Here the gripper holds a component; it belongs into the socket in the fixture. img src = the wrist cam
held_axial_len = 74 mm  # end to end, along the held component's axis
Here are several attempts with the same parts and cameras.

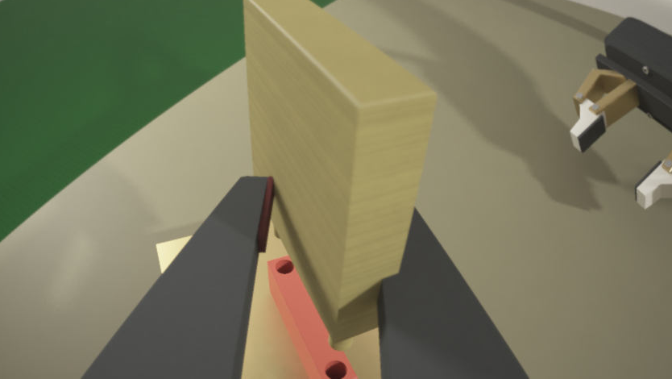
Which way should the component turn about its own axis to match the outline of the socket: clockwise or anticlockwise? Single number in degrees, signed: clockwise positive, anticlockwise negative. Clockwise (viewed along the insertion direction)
0
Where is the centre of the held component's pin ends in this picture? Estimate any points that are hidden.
[308, 283]
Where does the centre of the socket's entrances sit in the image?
[308, 314]
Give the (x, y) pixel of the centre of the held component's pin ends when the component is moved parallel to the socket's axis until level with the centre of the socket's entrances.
[308, 314]
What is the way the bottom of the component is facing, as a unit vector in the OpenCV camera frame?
[-0.03, 0.80, 0.60]

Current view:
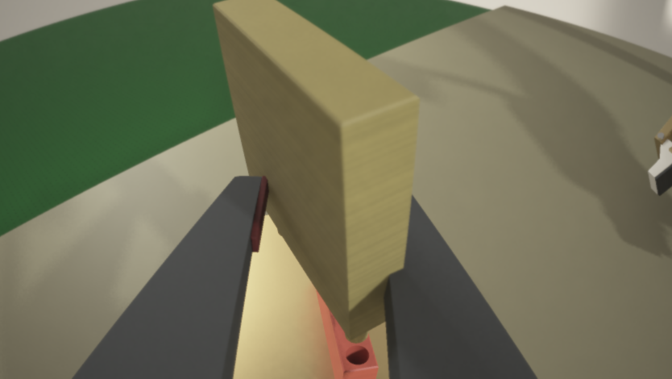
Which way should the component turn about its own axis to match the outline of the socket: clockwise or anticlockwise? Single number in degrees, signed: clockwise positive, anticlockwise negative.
19
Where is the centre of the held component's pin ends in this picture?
[318, 278]
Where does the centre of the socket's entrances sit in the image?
[342, 297]
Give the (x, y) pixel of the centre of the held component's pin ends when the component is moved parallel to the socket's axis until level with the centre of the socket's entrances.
[318, 298]
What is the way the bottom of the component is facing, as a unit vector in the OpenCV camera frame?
[0.07, 0.76, 0.65]

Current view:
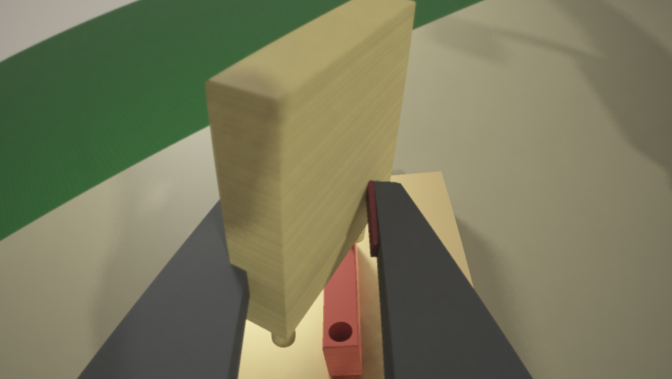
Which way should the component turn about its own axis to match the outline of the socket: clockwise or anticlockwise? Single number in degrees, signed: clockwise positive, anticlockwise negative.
-27
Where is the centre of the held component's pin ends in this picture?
[322, 283]
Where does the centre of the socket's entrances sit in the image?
[340, 270]
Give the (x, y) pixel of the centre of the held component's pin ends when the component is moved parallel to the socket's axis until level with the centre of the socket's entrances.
[323, 287]
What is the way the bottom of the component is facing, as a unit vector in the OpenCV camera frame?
[-0.03, 0.80, 0.60]

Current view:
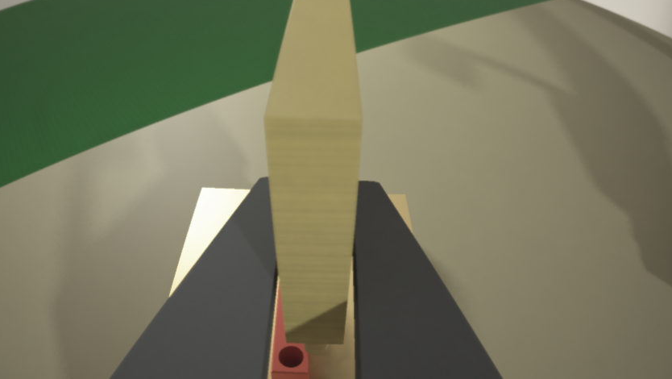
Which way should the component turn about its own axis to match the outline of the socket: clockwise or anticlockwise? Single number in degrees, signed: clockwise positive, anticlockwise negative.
-1
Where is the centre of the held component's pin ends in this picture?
[318, 281]
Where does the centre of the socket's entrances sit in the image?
[294, 291]
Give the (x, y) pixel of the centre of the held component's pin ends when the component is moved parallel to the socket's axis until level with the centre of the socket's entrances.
[318, 283]
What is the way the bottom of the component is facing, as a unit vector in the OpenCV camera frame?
[0.00, 0.78, 0.62]

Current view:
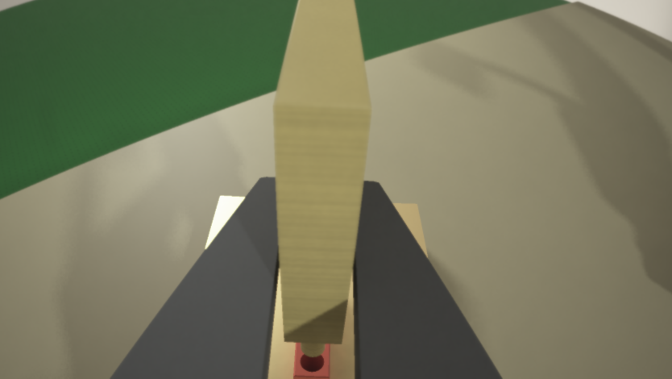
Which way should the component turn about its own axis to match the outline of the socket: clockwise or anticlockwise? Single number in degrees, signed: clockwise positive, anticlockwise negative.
0
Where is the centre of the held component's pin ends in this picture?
[315, 283]
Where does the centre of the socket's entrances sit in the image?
[314, 299]
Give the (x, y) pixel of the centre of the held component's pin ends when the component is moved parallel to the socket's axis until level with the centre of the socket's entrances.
[314, 299]
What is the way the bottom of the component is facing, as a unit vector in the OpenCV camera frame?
[-0.03, 0.80, 0.60]

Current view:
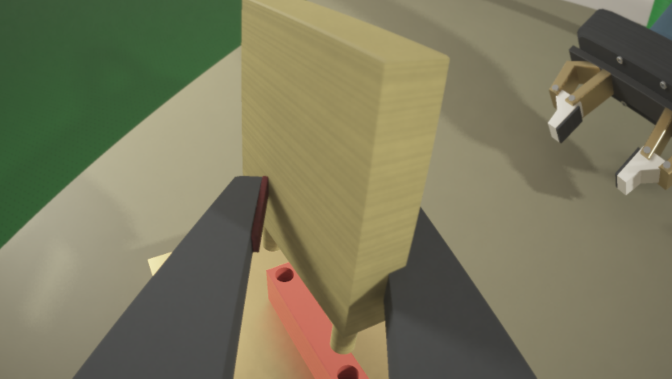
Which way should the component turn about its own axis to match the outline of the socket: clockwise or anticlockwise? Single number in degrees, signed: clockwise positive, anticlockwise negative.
0
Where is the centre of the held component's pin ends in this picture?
[303, 291]
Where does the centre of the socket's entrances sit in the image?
[313, 321]
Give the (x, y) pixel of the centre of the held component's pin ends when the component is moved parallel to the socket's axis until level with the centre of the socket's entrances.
[303, 326]
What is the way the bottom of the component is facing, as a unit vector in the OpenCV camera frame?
[-0.07, 0.87, 0.49]

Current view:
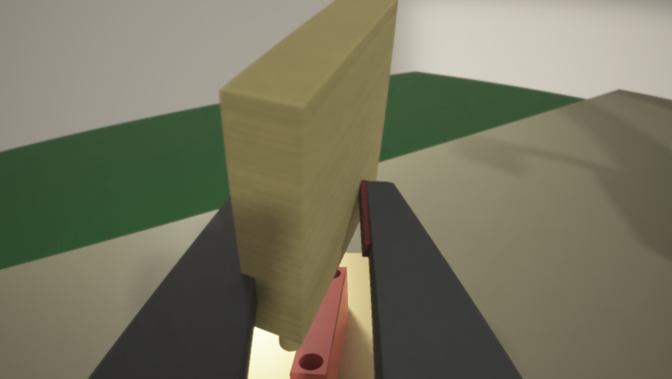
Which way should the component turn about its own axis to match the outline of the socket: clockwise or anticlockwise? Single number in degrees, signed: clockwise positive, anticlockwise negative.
-13
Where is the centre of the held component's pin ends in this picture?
[320, 283]
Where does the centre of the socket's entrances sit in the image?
[322, 312]
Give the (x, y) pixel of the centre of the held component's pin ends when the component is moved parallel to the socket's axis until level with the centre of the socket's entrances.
[322, 312]
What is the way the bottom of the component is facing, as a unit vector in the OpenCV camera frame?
[-0.03, 0.80, 0.60]

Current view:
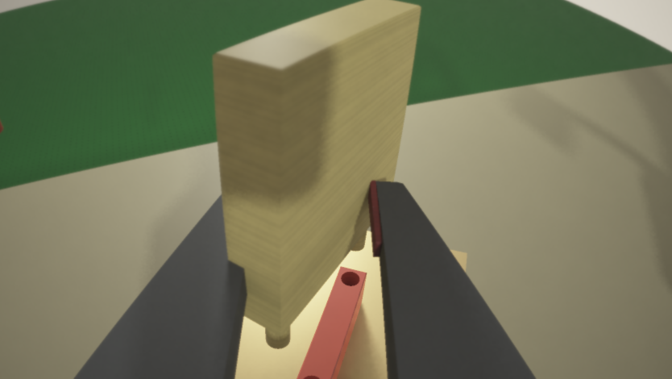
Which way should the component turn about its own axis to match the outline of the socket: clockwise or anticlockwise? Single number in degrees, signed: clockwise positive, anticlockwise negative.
-13
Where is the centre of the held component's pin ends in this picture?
[320, 288]
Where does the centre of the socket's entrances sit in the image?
[332, 327]
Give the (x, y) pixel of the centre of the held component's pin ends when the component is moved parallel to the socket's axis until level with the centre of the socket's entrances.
[318, 324]
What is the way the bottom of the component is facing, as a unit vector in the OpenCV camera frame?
[-0.05, 0.84, 0.54]
